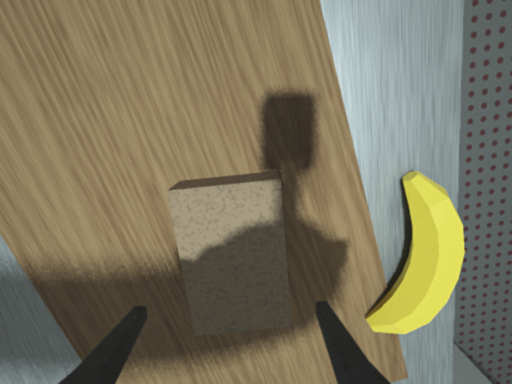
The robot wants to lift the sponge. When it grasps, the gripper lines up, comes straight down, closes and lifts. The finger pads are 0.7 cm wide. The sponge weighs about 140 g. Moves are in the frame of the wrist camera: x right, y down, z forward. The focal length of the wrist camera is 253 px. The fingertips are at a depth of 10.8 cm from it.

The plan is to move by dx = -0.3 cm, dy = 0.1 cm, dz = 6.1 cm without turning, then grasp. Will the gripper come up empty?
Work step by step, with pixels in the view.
Open fingertips: [181, 269] and [289, 267]
Their height above the table: 1.6 cm
Way in: clear.
The fingers overlap it by 1.2 cm from their tips.
Width at the pads: 6.4 cm
Once gripped, the pads press on it about 5° from head-on.
Weight: about 140 g
Center of mass: [235, 252], 1.0 cm horizontally from the middle of where it's gripped
The pads can hold that.
Answer: No.

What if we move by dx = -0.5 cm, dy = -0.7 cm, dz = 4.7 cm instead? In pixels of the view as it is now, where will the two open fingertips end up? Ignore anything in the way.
[172, 263] and [289, 260]

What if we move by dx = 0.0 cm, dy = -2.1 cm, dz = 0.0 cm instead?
[146, 261] and [315, 257]

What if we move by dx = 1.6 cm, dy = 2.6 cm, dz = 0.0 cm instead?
[184, 372] and [352, 367]

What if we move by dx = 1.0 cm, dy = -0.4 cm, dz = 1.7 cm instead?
[182, 287] and [327, 283]
